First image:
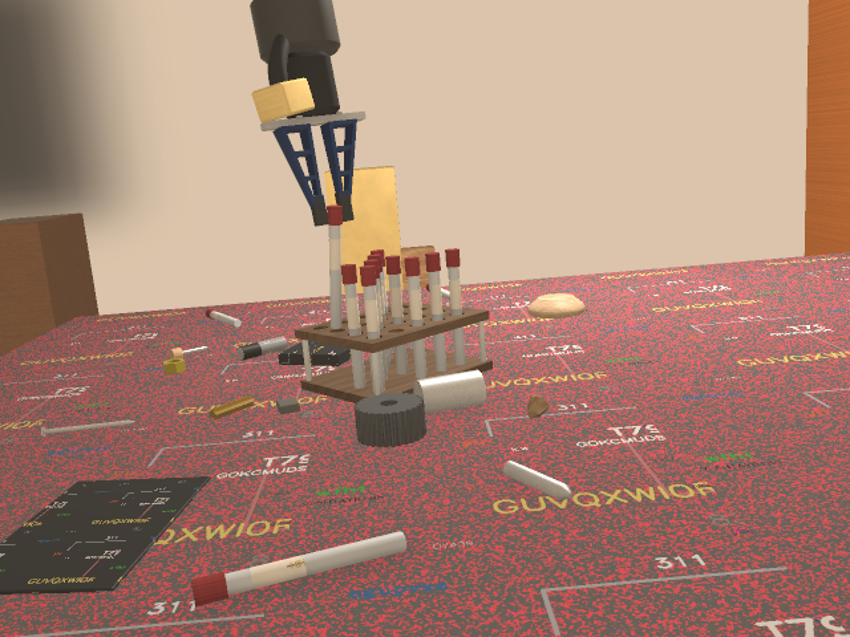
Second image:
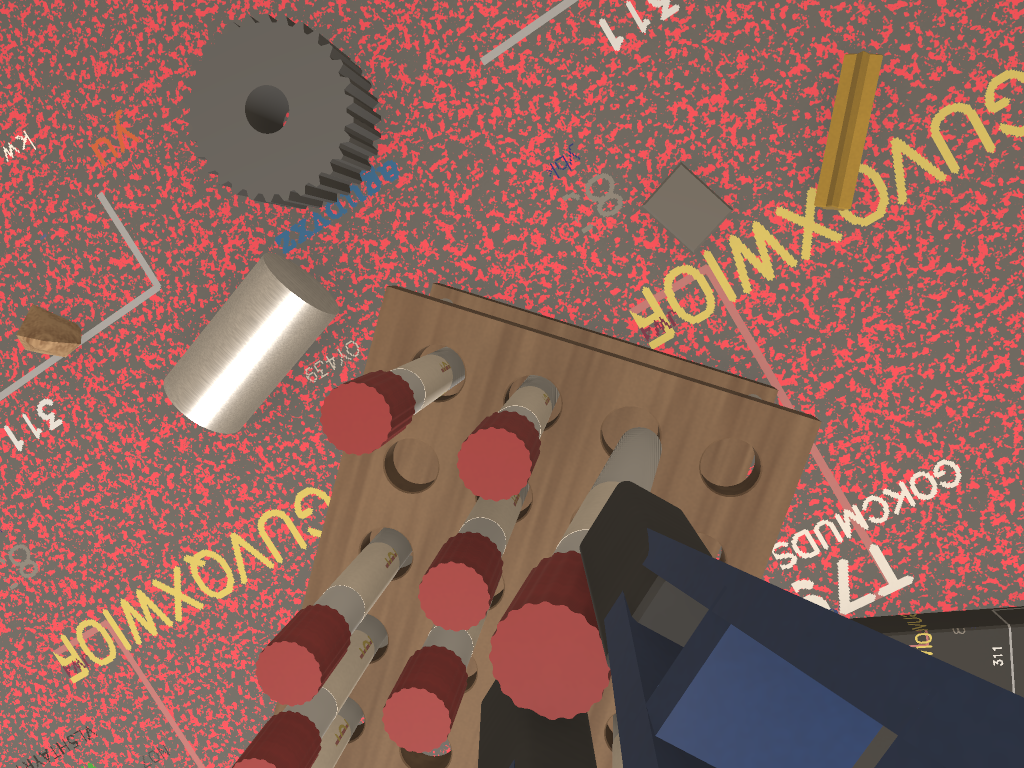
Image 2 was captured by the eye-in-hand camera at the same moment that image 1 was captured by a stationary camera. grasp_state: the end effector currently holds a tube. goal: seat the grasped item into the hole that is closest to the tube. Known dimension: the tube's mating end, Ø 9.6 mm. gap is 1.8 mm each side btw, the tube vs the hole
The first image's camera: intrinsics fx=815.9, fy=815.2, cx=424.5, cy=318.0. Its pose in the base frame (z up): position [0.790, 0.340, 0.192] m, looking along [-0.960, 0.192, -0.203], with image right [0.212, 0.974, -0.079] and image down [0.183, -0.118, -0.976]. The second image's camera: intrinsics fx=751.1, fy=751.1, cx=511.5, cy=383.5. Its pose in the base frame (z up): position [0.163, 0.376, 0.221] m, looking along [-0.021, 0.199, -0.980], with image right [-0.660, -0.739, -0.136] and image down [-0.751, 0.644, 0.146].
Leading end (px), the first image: (336, 327)
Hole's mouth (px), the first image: (337, 330)
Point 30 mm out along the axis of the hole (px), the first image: (333, 294)
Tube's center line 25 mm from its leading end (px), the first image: (335, 298)
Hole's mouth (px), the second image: (630, 435)
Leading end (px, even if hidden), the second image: (640, 447)
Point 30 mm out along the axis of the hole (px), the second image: (633, 469)
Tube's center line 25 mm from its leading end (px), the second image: (628, 474)
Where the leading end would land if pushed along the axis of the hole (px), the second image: (640, 445)
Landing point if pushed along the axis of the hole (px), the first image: (336, 329)
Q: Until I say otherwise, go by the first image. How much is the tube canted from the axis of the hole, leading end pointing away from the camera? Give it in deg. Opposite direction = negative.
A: 5
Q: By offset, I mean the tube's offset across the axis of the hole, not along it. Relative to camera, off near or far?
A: Far
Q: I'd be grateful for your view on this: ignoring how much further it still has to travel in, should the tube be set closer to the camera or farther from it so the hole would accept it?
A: closer
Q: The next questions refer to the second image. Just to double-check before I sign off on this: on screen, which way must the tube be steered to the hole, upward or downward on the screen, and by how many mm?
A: Upward, 2.3 mm
